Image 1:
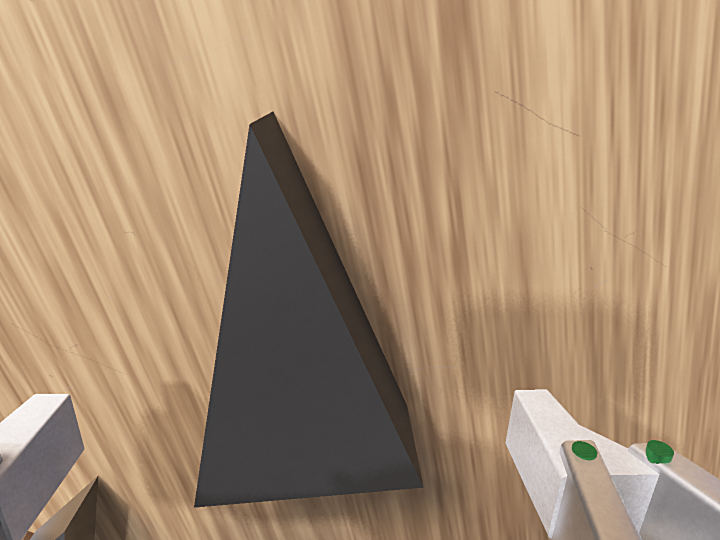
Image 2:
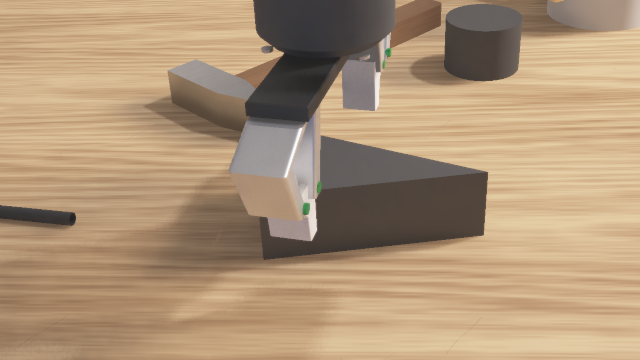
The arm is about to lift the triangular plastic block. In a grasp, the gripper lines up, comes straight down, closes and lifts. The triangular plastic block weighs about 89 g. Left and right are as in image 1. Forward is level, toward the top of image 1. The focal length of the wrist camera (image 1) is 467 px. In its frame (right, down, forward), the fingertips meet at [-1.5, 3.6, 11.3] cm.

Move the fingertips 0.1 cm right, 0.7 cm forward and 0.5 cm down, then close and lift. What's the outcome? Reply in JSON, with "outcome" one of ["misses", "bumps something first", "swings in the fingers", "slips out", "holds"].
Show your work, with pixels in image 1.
Open fingertips: [87, 384] and [510, 381]
Their height above the table: 2.9 cm
Way in: clear.
The fingers overlap it by 0.4 cm from their tips.
Width at the pads: 4.4 cm
Once gripped, the pads press on it about 20° from head-on.
Weight: about 89 g
Center of mass: [299, 360], 0.2 cm horizontally from the middle of where it's gripped
The pads can hold that.
Answer: {"outcome": "holds"}
